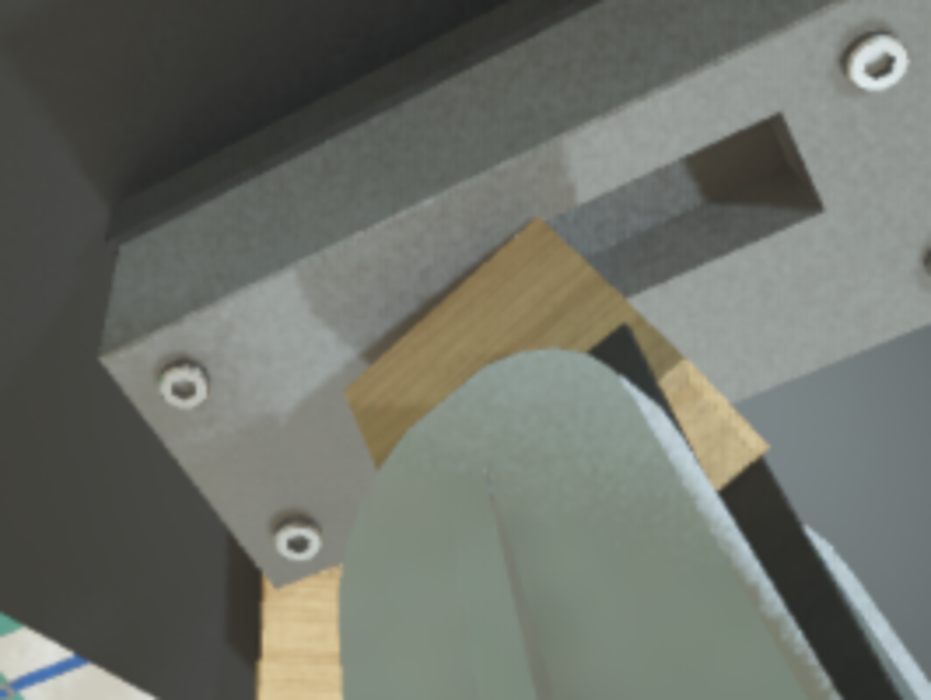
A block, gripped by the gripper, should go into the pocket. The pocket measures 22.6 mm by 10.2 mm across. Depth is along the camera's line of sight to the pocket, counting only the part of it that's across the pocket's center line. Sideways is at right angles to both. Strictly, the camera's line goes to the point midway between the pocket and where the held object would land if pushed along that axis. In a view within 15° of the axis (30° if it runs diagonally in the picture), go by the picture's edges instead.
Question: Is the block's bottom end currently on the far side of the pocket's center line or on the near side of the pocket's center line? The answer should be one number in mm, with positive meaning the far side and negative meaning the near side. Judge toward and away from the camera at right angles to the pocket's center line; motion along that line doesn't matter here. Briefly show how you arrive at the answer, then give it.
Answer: Leading end at [470, 334], pocket at [666, 224]
Gap along the axis ≈ 2.4 mm
Pushed straight in, it lands at [466, 318]
Its miss has a component of 23.0 px to the far side
Scale that way ≈ 10.21 px/mm
Offset = 23.0 / 10.21 = 2.3 mm
Final answer: 2.3
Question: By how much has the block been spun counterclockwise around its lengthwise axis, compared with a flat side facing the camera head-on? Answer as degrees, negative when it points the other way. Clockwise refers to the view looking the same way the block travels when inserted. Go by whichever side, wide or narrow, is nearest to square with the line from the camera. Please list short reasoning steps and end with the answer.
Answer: Across its leading end, its midline runs from [383, 412] to [560, 255]
Square to the camera, that would run from [372, 400] to [570, 268]
So it's rolled about 9° counterclockwise
Final answer: 9
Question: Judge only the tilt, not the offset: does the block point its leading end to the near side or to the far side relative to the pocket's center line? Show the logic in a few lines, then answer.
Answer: If it were straight, the block would be seen about 36° from end-on
It's seen about 29° from end-on
Its tail end leans 36 - 29 = 7° to the near side, so its leading end points to the far side
Final answer: Far side
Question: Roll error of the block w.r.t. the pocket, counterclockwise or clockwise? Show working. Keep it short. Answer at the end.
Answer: Across its leading end, its midline runs from [383, 412] to [560, 255]
Matched to the pocket, that would run from [369, 394] to [573, 273]
So it's rolled about 12° counterclockwise
Final answer: Counterclockwise
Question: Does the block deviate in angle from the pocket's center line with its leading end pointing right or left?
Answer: Left
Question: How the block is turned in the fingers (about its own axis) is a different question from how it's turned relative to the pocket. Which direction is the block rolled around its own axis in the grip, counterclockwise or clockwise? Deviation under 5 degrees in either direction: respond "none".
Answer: Clockwise
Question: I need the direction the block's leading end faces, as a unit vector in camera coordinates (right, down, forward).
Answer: [-0.09, -0.27, 0.96]
